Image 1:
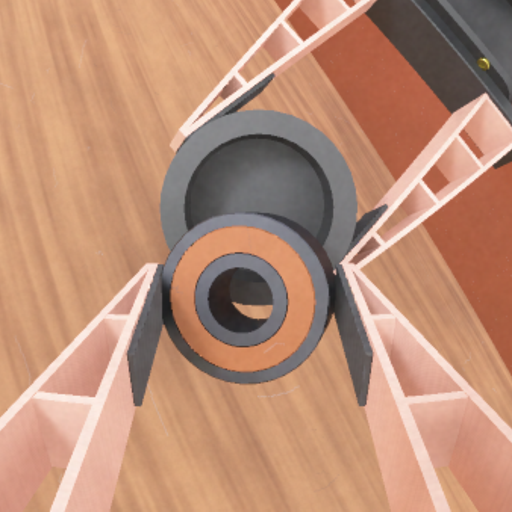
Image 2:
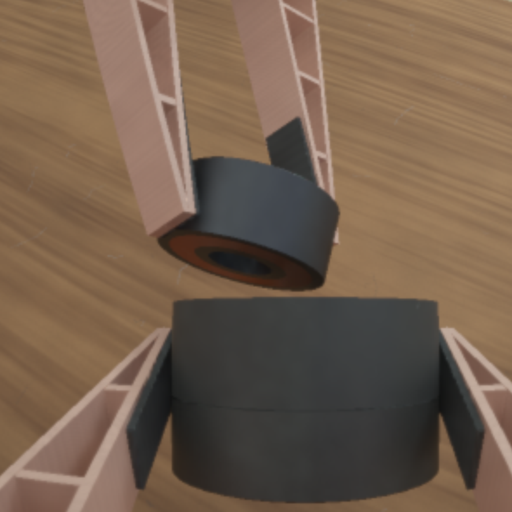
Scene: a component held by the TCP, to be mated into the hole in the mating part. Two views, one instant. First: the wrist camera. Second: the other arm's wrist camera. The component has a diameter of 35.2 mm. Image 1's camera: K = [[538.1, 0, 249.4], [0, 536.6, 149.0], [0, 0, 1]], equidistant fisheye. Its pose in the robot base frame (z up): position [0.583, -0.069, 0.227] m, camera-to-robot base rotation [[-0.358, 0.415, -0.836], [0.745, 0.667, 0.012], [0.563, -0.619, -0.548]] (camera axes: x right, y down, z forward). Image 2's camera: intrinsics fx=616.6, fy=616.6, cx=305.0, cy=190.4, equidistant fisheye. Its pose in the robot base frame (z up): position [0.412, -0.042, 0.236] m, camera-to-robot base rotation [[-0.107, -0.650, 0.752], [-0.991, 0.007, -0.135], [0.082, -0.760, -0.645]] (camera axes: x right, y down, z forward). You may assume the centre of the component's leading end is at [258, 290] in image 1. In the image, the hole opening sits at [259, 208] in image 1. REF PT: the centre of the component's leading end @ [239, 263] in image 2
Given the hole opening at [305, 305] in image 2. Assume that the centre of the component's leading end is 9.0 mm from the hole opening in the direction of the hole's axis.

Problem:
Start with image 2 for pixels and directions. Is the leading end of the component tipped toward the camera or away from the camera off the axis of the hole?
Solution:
toward
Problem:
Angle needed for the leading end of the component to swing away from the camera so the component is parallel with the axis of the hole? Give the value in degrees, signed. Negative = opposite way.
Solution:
+8
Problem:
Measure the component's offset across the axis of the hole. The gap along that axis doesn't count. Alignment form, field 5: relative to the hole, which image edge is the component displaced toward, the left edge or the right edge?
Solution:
Left edge
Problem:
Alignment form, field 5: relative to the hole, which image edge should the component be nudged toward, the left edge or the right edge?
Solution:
Right edge
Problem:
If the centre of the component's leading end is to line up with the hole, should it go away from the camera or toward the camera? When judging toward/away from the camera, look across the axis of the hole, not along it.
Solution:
toward
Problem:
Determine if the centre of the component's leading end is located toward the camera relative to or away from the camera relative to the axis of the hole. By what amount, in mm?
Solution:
away, 12.8 mm
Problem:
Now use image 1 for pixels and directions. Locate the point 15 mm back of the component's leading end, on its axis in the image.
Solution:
[240, 300]
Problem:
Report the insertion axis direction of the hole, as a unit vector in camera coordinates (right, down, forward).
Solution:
[-0.01, 0.05, 1.00]
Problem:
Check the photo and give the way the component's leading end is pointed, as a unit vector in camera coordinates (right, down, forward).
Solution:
[0.25, 0.12, 0.96]
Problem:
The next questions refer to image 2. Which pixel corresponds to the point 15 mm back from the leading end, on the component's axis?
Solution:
[257, 196]
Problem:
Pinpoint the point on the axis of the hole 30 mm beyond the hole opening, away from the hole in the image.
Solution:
[305, 146]
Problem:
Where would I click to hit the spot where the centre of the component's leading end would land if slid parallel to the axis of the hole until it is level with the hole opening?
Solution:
[239, 308]
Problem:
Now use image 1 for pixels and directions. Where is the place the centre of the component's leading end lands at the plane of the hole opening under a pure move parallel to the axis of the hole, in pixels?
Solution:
[257, 282]
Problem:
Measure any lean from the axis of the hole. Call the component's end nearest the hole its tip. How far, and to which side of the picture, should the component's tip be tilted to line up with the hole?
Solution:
15° to the left
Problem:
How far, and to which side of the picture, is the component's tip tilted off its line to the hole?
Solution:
15° to the right
